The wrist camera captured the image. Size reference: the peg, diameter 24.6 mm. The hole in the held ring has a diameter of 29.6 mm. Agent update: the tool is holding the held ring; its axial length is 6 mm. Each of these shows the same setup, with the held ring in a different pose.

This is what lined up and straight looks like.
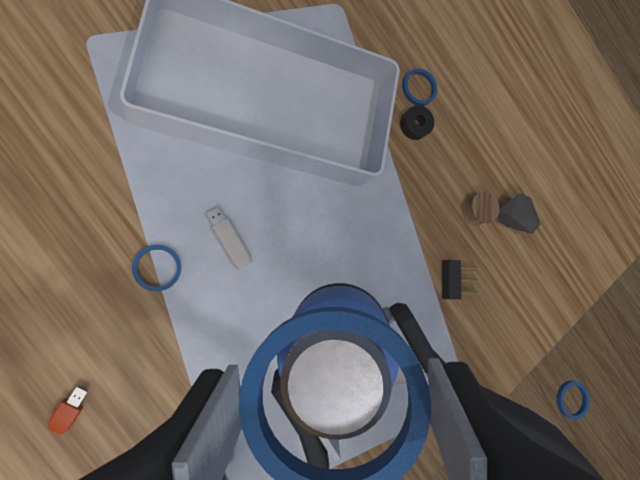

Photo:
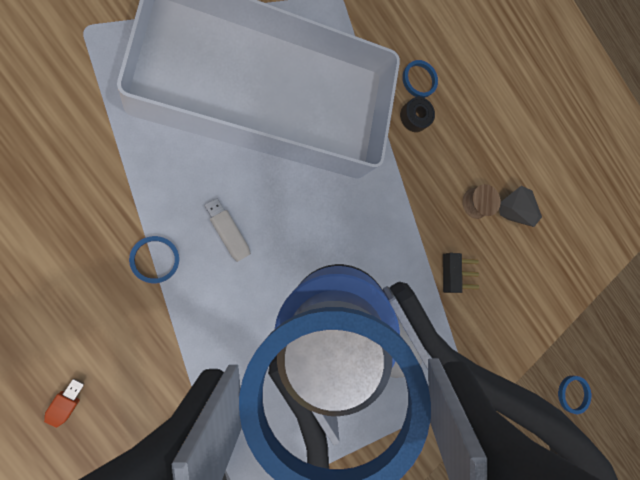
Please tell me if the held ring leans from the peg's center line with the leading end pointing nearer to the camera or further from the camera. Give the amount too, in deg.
0 degrees

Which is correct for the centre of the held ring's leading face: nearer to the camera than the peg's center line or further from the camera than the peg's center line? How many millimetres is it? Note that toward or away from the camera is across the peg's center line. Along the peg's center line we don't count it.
6.7 mm further

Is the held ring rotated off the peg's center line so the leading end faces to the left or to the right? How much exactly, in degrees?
0 degrees
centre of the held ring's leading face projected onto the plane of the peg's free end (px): [334, 393]
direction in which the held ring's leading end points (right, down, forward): [0.06, -0.01, 1.00]

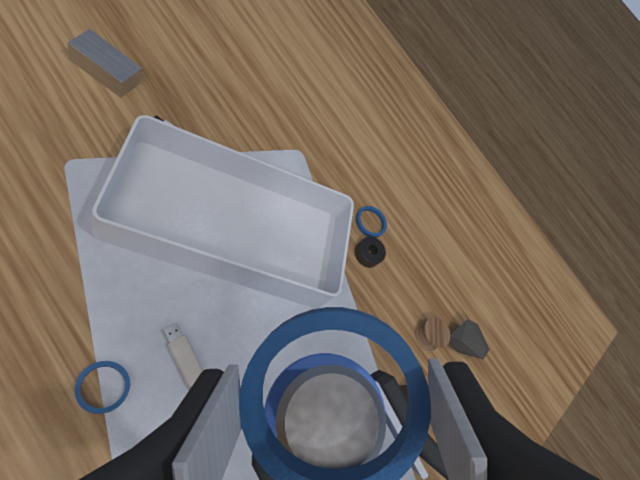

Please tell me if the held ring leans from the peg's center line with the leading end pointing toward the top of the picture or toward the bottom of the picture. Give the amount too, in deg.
18 degrees up

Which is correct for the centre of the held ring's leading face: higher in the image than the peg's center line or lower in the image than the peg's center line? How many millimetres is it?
5.5 mm higher

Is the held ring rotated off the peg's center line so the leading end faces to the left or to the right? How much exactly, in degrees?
7 degrees right
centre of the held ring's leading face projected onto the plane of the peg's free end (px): [331, 395]
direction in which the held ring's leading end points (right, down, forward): [0.06, -0.01, 1.00]

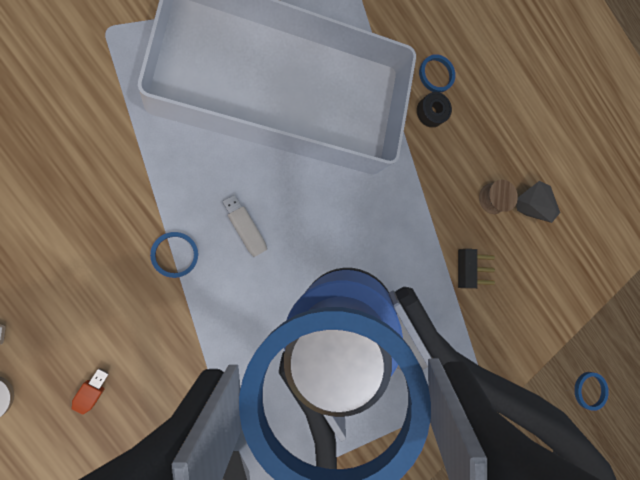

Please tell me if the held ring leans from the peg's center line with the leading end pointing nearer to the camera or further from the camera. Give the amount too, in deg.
2 degrees further

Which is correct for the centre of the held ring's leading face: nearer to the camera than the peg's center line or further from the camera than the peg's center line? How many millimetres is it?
3.7 mm further

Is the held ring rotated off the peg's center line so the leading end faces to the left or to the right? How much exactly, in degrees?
2 degrees left
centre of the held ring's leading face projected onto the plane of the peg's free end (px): [337, 382]
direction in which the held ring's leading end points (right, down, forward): [0.06, -0.01, 1.00]

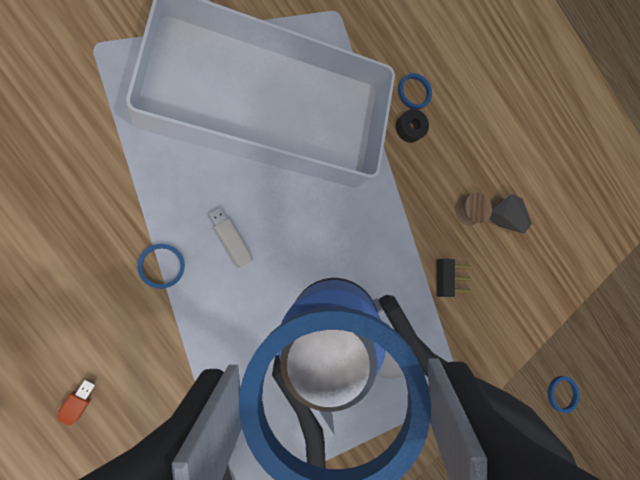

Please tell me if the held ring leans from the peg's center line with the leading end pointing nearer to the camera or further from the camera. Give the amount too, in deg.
0 degrees

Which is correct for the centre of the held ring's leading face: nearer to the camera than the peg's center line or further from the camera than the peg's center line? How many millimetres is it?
0.3 mm further

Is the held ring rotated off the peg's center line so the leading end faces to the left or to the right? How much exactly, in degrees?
0 degrees
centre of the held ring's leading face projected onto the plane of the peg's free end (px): [336, 367]
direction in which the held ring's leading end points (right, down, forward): [0.06, -0.01, 1.00]

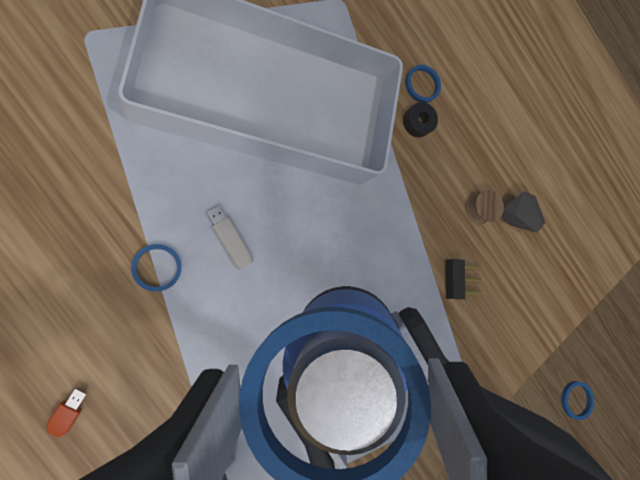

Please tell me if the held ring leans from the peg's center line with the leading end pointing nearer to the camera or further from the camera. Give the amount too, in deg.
0 degrees

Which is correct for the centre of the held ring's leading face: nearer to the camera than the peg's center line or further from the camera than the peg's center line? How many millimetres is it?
0.6 mm nearer

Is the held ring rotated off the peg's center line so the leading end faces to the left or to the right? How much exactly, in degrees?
0 degrees
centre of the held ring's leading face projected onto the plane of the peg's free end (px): [334, 396]
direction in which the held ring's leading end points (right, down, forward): [0.07, -0.01, 1.00]

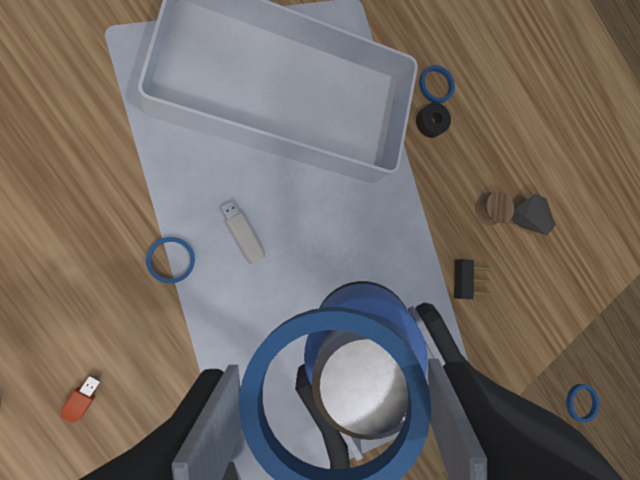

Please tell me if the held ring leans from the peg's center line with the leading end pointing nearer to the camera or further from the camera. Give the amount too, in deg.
1 degree further

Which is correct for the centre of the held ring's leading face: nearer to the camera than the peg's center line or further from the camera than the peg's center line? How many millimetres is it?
0.3 mm further

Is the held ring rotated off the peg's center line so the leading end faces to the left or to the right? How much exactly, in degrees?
1 degree left
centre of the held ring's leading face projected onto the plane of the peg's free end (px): [335, 387]
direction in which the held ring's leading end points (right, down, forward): [0.06, -0.01, 1.00]

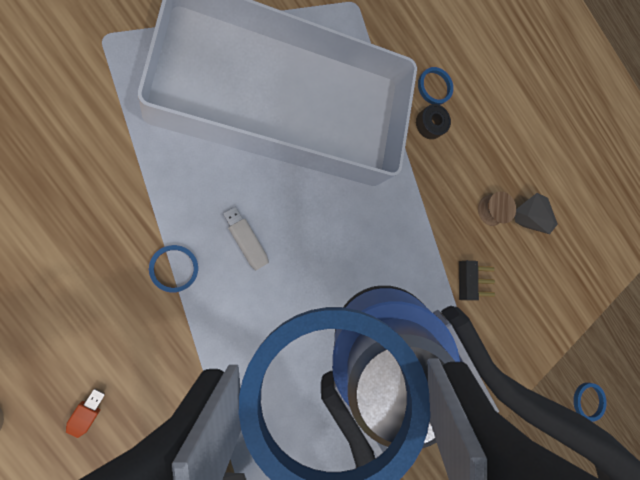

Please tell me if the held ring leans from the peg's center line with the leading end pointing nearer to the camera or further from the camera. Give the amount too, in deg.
2 degrees further

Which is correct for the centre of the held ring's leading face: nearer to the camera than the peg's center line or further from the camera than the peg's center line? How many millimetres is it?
2.3 mm nearer

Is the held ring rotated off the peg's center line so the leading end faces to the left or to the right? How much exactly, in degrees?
4 degrees left
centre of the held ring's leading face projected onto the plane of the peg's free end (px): [334, 393]
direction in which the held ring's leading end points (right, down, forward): [0.01, 0.04, 1.00]
